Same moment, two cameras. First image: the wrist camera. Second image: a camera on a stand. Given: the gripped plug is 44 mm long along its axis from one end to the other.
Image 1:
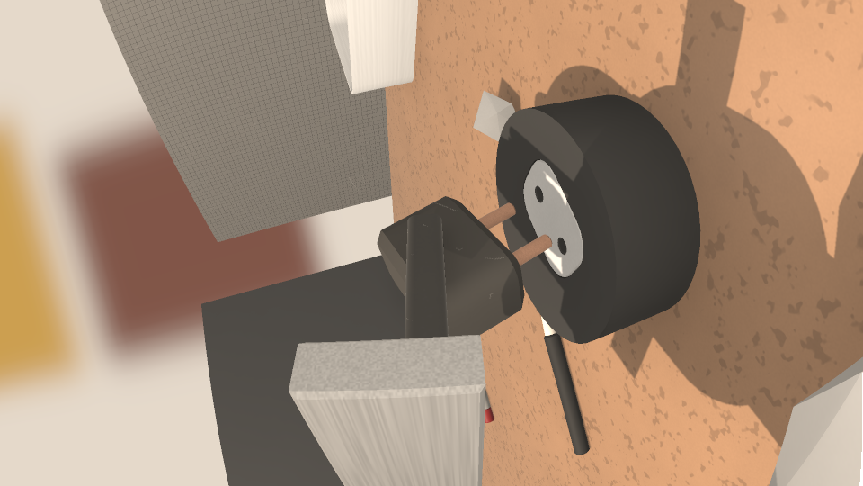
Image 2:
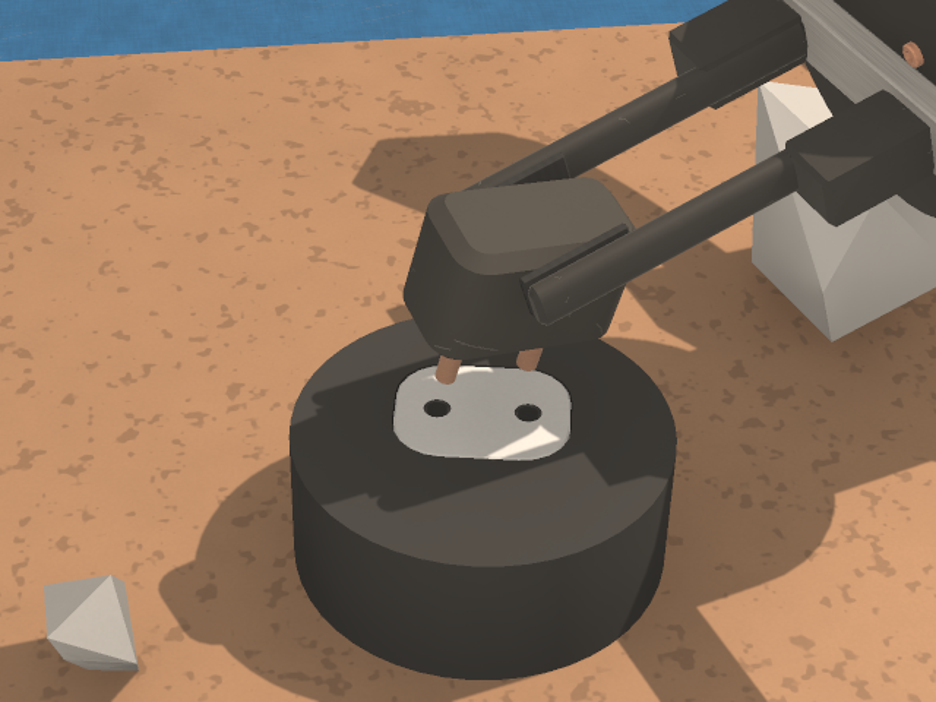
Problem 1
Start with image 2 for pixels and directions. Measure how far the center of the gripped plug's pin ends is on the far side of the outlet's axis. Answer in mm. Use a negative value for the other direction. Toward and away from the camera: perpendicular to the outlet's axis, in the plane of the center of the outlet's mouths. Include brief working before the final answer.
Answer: Image 2: leading end at (485, 371), outlet at (482, 410)
Image 1: leading end at (530, 223), outlet at (550, 219)
Let g be the gap along the axis, d the offset away from image 2's camera, and s the offset to the right in image 2
s ≈ 0.3 mm
In image 2 it looks 8.0 mm out along the axis: 0.76 g + 0.65 d = 8.0
In image 1 it looks 6.4 mm out along the axis: 0.9 g - 0.4 d - 0.15 s = 6.4
Solving: g = 8.3 mm, d = 2.6 mm
=> +2.6

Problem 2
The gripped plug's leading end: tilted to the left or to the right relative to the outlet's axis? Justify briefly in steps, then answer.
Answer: Leading end at (485, 371)
30 mm back along its center line: (521, 266)
If it were straight, that would be at (489, 254)
The difference has a component of 32.2 px to the right
At about 5.07 px/mm, that's 32.2 / 5.07 = 6.4 mm
Its tail end leans asin(6.4 / 30) = 12° that way, so its leading end points to the left
=> left

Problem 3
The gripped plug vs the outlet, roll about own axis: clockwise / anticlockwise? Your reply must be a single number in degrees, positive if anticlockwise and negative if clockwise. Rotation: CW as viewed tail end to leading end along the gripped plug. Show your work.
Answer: Across its leading end, its midline runs from (435, 379) to (534, 364)
Matched to the outlet, that would run from (431, 360) to (539, 383)
So it's rolled about 28° anticlockwise
=> +28

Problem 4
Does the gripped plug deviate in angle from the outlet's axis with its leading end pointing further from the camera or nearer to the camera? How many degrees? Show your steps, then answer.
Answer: If it were straight, the gripped plug would be seen about 51° from end-on
It's seen about 47° from end-on
Its tail end leans 51 - 47 = 4° nearer to the camera, so its leading end points further from the camera
=> further, 4 deg
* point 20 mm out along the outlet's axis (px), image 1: (494, 235)
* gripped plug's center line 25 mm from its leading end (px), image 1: (461, 262)
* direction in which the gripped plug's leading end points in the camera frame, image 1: [0.86, -0.47, 0.19]
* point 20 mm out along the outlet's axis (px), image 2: (485, 335)
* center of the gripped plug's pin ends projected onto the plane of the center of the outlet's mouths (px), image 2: (484, 402)
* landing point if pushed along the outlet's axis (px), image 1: (553, 216)
